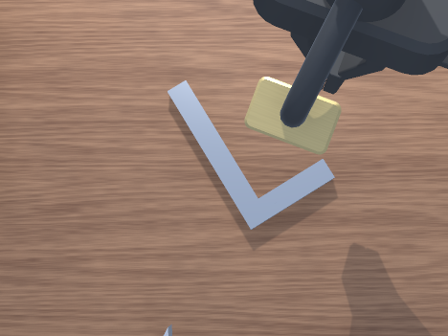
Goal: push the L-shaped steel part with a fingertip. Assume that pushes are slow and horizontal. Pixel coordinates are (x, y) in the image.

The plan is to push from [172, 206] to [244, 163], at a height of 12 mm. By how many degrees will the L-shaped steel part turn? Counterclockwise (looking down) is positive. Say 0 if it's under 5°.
0
